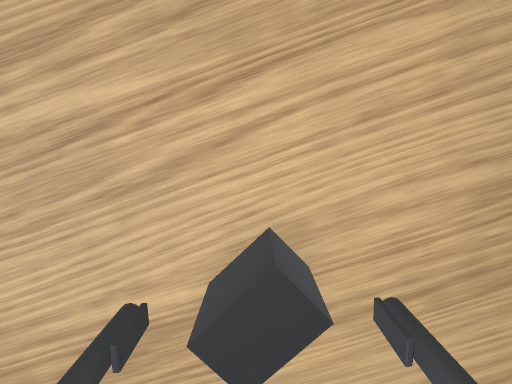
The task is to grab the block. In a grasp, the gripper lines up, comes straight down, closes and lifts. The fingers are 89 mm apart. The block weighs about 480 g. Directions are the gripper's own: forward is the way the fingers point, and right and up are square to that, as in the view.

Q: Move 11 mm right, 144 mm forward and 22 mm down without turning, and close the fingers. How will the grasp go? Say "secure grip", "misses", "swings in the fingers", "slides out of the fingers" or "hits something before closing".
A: slides out of the fingers
